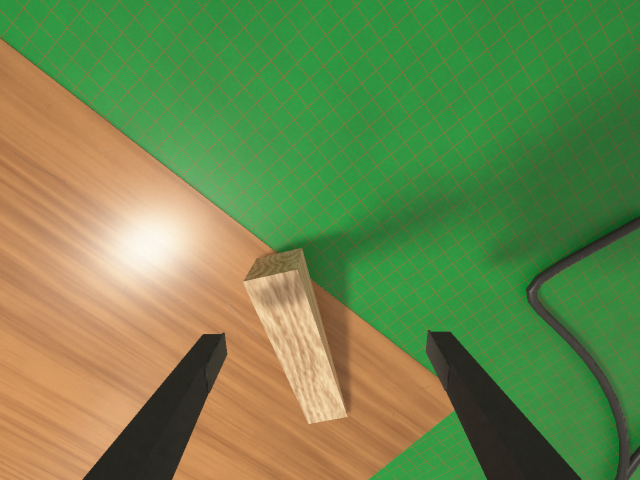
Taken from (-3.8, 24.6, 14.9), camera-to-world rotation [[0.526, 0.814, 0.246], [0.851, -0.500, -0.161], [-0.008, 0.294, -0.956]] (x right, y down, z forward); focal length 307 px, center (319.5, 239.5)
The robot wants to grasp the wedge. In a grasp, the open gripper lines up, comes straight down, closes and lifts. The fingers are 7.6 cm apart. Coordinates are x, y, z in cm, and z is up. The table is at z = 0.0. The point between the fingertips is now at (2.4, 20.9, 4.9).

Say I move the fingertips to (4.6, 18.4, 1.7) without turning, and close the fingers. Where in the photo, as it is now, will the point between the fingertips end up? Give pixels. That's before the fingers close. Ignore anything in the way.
(305, 358)

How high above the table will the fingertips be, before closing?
1.7 cm

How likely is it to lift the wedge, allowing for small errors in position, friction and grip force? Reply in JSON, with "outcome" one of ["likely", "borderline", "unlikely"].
{"outcome": "unlikely"}

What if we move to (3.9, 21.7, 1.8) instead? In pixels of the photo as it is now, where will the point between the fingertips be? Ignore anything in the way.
(355, 319)

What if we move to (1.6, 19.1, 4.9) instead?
(274, 348)

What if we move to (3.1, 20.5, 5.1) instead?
(325, 364)

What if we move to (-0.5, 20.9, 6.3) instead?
(277, 301)
